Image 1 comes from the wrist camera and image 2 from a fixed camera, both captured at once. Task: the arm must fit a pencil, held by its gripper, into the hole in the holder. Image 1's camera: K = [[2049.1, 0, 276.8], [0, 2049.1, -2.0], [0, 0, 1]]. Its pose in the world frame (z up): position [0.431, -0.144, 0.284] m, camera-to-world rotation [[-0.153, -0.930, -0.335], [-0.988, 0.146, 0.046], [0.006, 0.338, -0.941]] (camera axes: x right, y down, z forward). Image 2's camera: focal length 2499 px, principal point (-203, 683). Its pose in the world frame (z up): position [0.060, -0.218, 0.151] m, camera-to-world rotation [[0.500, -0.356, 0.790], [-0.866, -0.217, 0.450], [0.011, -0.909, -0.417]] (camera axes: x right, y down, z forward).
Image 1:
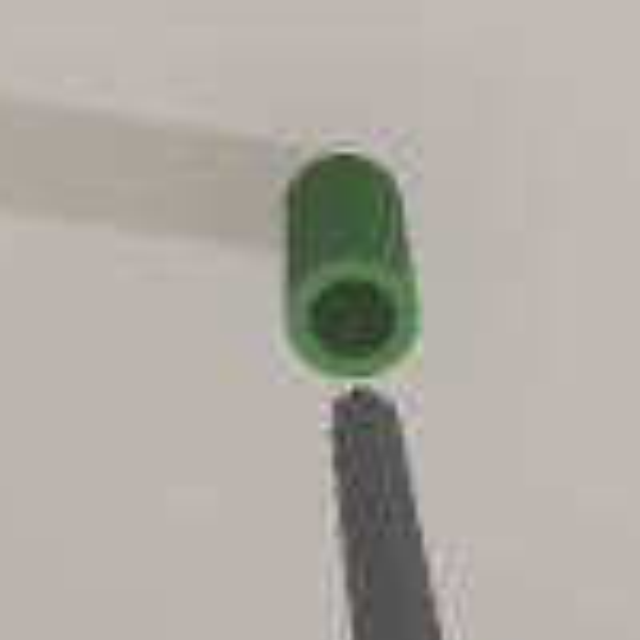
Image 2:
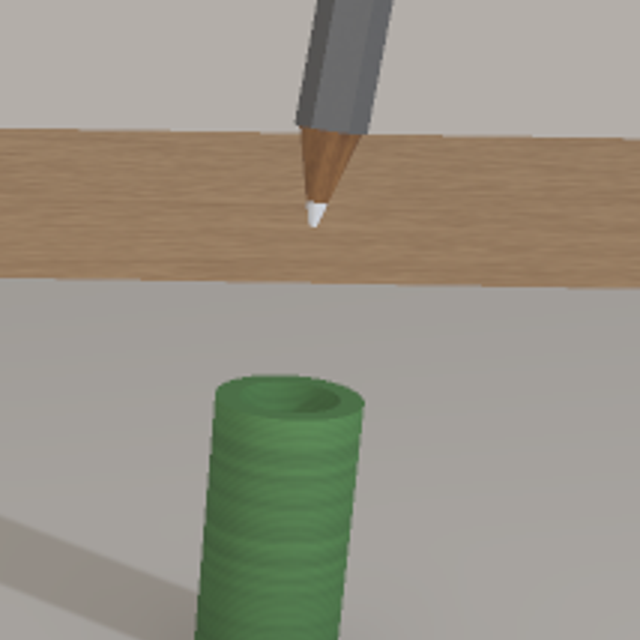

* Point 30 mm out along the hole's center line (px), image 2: (316, 119)
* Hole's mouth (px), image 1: (352, 319)
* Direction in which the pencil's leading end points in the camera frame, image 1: [-0.01, -0.16, 0.99]
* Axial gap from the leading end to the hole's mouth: 18 mm
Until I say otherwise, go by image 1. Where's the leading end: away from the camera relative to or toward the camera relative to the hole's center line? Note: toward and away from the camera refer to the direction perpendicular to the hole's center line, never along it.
Toward
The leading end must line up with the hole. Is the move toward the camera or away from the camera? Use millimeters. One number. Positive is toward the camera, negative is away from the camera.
-2
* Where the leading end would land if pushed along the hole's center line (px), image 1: (351, 307)
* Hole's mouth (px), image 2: (289, 397)
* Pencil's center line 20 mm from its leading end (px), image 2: (349, 32)
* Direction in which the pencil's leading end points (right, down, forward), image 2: [-0.13, 0.95, 0.29]
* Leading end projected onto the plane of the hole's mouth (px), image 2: (296, 393)
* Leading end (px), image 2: (312, 226)
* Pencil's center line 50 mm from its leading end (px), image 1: (388, 590)
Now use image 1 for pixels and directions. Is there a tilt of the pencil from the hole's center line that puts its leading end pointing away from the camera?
Yes
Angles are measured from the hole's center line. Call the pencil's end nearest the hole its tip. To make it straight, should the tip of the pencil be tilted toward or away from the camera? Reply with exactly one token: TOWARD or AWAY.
TOWARD
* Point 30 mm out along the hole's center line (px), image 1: (363, 457)
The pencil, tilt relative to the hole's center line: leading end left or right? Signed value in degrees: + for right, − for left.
-1
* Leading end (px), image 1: (358, 387)
